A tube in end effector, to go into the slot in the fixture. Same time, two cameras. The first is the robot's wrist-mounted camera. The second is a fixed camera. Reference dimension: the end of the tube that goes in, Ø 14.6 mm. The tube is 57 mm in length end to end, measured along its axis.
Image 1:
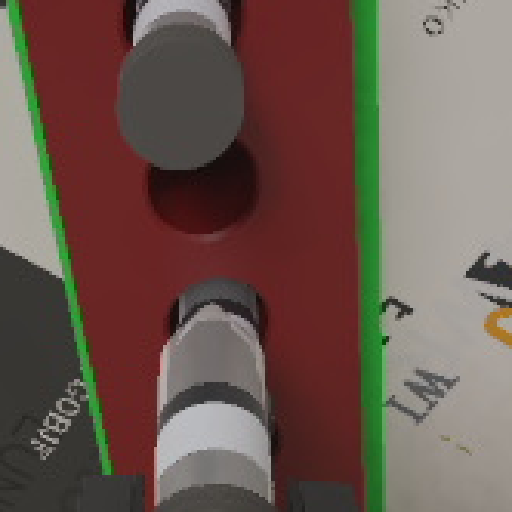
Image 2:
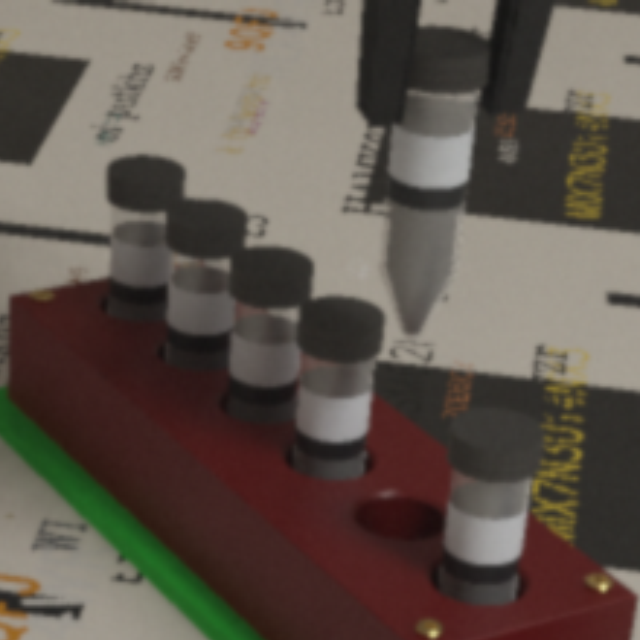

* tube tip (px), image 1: (211, 315)
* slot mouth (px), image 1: (201, 186)
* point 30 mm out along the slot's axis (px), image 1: (201, 277)
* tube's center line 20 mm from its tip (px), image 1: (212, 393)
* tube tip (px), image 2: (411, 334)
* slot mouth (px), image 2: (400, 515)
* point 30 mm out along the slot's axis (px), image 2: (415, 379)
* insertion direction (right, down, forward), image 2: [-0.05, 0.83, 0.55]
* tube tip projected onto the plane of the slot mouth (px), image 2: (392, 513)
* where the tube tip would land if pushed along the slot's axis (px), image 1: (210, 192)
